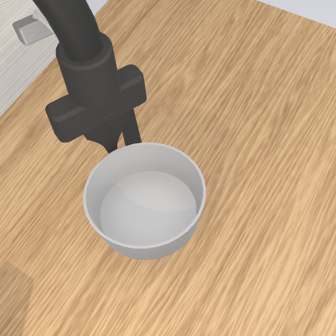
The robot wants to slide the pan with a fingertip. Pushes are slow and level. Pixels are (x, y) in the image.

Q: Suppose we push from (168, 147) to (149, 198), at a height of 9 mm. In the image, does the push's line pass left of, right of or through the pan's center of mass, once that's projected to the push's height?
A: Through it

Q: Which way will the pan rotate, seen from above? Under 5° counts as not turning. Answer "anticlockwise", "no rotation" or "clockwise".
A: no rotation
